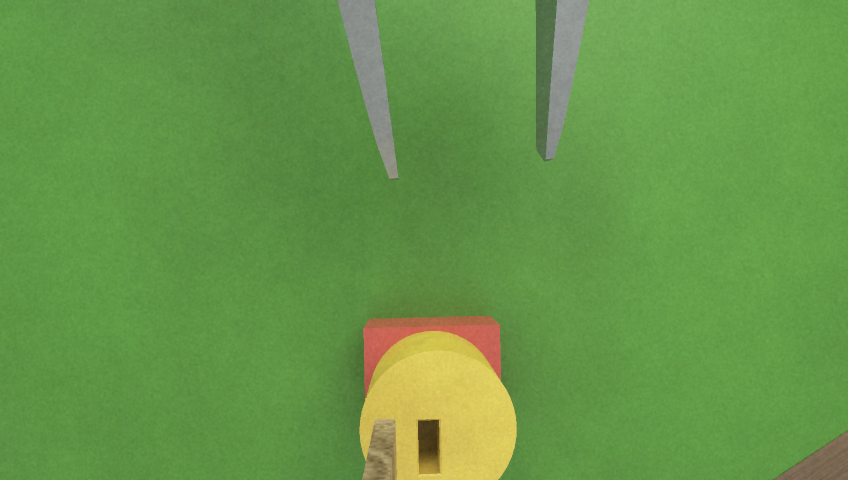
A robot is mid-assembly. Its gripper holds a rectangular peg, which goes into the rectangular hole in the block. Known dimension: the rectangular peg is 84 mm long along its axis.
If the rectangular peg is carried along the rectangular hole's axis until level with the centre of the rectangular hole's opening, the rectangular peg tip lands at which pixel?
(387,431)
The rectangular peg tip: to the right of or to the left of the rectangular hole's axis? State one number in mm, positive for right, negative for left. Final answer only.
-17.0
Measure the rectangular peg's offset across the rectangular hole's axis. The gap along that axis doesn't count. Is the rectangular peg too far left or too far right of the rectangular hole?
left
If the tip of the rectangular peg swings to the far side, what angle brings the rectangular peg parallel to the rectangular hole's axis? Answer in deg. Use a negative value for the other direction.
0
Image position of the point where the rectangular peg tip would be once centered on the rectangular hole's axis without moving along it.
(430,462)
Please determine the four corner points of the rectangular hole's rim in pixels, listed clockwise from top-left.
(417,421), (439,420), (440,474), (419,475)
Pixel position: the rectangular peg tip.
(386,445)
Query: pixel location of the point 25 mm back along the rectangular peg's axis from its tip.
(382,475)
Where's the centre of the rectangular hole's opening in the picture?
(429,447)
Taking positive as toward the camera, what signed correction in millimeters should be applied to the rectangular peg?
-6.4 mm
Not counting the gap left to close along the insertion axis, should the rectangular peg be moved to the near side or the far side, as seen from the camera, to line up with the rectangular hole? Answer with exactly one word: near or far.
far
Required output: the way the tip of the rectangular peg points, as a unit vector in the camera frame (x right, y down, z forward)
[-0.02, 0.01, 1.00]
